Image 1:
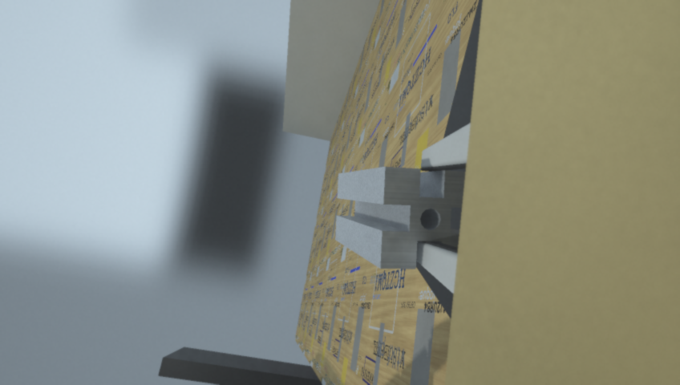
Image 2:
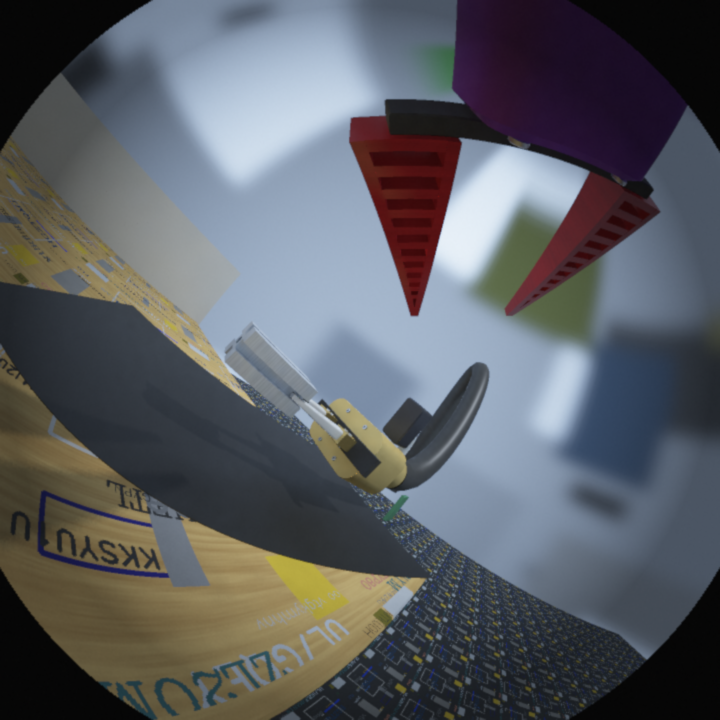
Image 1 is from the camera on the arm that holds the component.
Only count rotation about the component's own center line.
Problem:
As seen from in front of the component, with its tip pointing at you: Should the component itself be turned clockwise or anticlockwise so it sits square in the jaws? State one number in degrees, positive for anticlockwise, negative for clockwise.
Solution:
3

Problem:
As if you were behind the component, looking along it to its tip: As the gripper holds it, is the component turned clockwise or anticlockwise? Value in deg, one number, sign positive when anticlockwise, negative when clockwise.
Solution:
3

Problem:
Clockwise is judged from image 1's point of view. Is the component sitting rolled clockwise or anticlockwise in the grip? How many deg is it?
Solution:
3° anticlockwise

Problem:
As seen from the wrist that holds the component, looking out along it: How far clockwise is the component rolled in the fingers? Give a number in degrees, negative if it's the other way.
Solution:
-3
